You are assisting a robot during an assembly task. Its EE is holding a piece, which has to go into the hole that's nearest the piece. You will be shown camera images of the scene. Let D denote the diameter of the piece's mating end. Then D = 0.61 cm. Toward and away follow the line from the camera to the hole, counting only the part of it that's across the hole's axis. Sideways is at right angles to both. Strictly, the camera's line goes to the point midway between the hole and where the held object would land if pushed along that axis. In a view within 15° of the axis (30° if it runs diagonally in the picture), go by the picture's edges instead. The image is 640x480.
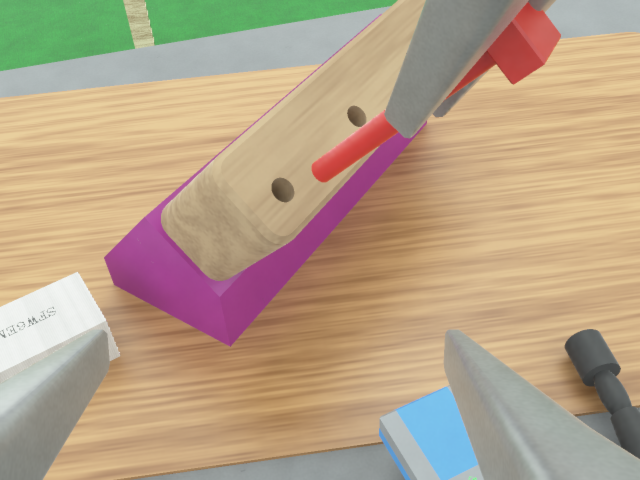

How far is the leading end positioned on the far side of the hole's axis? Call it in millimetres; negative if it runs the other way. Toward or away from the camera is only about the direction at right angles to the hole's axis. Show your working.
Leading end at (320, 171), hole at (282, 189)
Gap along the axis ≈ 12.2 mm
Pushed straight in, it lands at (297, 188)
Its miss has a component of 12.2 px farther from the camera
Scale that way ≈ 2.96 px/mm
Offset = 12.2 / 2.96 = 4.1 mm
So: 4.1
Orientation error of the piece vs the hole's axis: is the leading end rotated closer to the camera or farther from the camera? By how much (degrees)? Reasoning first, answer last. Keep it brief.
Leading end at (320, 171)
50 mm back along its center line: (468, 65)
If it were straight, that would be at (452, 78)
The difference has a component of 22.9 px farther from the camera
At about 3.04 px/mm, that's 22.9 / 3.04 = 7.5 mm
Its back end leans asin(7.5 / 50) = 9° that way, so its leading end points closer to the camera
So: 9° closer
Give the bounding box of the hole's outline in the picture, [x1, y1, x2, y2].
[271, 177, 294, 202]
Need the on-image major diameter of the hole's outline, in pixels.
26
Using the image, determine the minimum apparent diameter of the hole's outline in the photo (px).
21
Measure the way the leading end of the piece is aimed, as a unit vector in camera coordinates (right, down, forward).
[-0.61, 0.37, 0.70]
